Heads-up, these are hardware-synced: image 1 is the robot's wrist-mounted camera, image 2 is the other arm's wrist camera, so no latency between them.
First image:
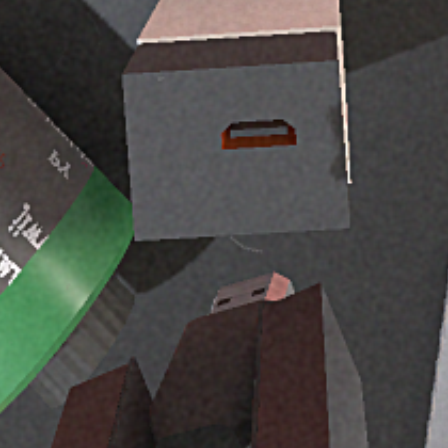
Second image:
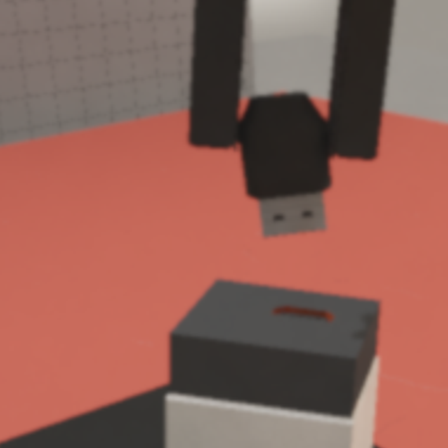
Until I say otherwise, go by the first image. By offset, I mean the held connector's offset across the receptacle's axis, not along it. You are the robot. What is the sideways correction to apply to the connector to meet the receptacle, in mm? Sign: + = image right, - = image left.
-2.8 mm
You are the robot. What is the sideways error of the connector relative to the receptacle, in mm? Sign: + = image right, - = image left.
+2.8 mm
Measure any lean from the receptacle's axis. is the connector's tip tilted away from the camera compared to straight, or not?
no
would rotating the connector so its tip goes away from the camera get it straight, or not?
yes
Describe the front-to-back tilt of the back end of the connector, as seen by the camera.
Leaning away from the camera
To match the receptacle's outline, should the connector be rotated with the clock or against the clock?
with
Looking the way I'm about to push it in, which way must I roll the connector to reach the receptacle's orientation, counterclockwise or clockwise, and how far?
Clockwise, 18°.
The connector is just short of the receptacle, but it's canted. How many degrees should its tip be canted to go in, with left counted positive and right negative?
+9°
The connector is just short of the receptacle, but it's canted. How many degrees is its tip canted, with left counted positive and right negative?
-9°
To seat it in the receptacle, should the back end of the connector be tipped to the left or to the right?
right
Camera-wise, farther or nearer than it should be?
Farther
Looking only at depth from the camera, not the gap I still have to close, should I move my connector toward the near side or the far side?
Toward the near side.
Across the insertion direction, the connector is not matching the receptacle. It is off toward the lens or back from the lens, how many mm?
Back from the lens, 13.0 mm.
